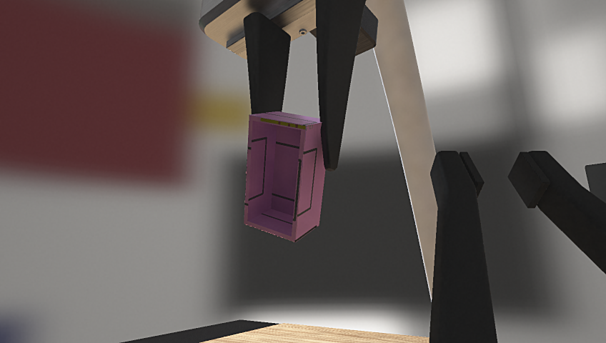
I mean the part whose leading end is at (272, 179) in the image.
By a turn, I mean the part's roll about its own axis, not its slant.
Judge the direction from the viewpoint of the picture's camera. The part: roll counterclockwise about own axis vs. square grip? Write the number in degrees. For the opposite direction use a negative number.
-25
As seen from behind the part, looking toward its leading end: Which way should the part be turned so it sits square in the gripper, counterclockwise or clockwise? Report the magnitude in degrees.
25° clockwise
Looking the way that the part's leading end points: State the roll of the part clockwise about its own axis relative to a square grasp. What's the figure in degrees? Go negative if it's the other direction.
-25
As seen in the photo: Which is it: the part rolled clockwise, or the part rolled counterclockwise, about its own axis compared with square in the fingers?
clockwise
